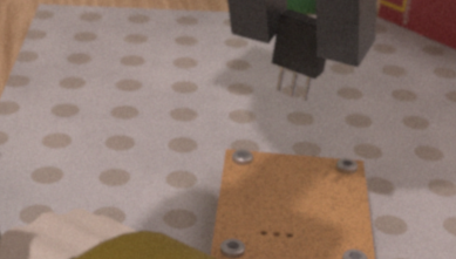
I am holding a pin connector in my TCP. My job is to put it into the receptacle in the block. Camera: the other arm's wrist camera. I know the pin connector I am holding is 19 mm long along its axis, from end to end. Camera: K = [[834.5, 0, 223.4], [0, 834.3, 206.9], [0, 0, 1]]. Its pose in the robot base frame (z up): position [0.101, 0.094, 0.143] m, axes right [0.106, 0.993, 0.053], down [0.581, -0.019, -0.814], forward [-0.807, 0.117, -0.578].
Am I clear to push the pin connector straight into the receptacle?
No. Tilt the pin connector's upper end 4 deg to the left, pivoting on its tip. Roll it 25 deg anticlockwise, as seen from its upper end. Shift the pin connector 2 mm further from the camera. Then push it straight in.
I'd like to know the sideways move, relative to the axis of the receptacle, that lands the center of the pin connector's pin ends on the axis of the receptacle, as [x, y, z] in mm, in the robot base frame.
[-1.5, 0.4, 0.0]
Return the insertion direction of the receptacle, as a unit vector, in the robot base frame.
[0.00, 0.00, -1.00]
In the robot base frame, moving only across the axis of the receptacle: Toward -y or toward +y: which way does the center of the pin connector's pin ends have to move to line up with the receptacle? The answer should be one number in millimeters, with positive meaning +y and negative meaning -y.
0
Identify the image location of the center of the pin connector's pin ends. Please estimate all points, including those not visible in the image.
[292, 94]
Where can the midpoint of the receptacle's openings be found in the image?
[276, 233]
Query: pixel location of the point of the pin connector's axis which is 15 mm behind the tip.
[303, 36]
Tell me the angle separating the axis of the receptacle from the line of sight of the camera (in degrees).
53 deg
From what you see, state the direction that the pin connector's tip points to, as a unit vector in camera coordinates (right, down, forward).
[-0.12, 0.80, 0.59]
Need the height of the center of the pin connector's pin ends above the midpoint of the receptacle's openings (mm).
43 mm
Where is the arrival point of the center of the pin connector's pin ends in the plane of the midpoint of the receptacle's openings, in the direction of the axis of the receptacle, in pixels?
[276, 237]
